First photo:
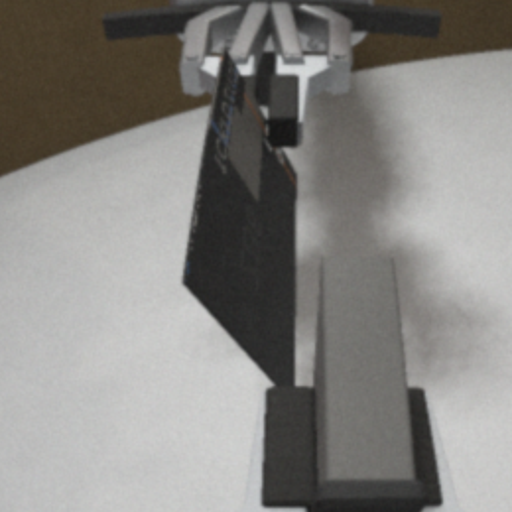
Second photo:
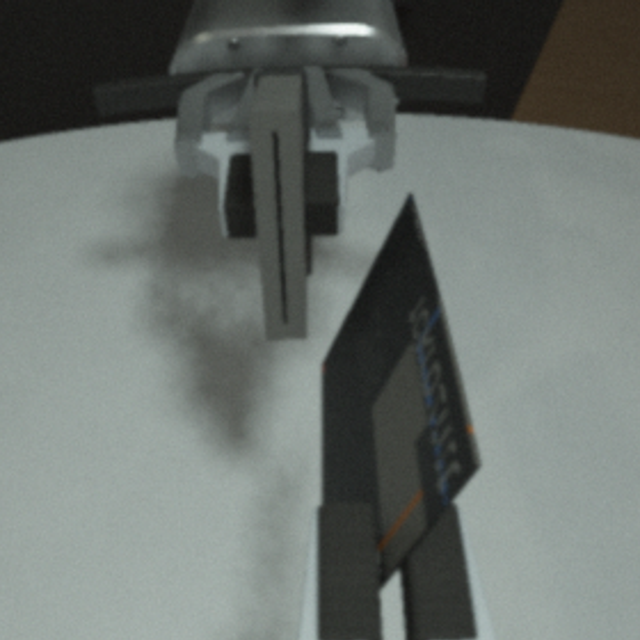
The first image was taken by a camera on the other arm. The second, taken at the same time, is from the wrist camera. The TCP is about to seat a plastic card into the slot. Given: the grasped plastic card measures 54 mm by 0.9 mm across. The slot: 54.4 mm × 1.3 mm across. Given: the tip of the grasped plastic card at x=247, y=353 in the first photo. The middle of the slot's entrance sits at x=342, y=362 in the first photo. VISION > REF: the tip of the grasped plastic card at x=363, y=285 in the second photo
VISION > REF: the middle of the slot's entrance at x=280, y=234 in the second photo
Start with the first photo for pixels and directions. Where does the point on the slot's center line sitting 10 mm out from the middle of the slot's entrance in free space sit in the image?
x=340, y=320
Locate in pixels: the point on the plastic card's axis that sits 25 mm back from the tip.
x=252, y=264
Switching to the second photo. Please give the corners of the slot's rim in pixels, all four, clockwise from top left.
x=272, y=135, x=278, y=135, x=287, y=321, x=282, y=321
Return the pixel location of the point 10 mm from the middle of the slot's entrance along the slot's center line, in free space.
x=278, y=253
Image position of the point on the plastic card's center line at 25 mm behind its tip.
x=368, y=344
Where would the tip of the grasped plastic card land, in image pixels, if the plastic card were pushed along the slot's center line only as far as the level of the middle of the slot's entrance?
x=361, y=269
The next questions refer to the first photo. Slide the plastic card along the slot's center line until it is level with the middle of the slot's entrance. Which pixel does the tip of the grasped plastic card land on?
x=245, y=386
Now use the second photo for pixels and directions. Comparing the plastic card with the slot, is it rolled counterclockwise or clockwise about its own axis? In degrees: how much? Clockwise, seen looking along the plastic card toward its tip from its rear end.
22 degrees clockwise
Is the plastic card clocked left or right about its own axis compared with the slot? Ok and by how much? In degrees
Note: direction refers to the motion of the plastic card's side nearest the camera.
22 degrees right
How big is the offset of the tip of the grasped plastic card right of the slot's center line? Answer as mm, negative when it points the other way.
19.6
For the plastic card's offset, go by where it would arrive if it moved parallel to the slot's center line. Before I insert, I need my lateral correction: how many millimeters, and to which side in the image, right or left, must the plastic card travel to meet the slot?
19.6 mm, left
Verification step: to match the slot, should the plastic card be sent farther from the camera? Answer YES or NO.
NO
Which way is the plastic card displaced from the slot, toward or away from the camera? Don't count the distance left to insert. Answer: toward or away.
away
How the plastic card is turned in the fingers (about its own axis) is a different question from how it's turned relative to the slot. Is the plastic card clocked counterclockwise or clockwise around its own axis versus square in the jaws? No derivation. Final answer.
Clockwise
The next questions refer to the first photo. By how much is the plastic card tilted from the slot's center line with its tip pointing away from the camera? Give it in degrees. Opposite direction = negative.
0
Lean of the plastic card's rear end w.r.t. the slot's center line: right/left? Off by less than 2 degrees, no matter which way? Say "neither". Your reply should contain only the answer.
neither
